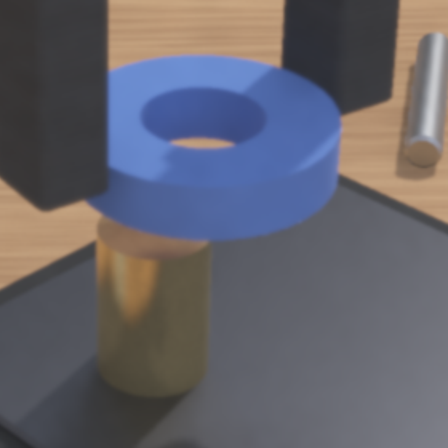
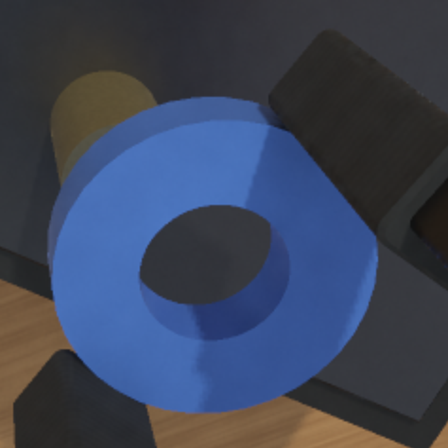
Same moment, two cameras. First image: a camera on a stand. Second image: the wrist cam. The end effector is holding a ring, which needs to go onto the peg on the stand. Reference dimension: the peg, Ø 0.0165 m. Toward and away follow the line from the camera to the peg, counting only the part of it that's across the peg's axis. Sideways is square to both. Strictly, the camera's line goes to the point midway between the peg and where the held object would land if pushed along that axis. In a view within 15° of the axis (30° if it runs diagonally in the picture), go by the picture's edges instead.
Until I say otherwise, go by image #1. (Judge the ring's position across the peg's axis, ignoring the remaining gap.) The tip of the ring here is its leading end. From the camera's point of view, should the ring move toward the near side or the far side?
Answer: Toward the far side.
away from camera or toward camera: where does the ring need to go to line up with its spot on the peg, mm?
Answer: away from camera, 4.6 mm
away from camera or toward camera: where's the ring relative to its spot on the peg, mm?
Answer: toward camera, 4.6 mm
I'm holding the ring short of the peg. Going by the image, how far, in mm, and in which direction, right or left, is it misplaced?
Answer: 6.4 mm, right
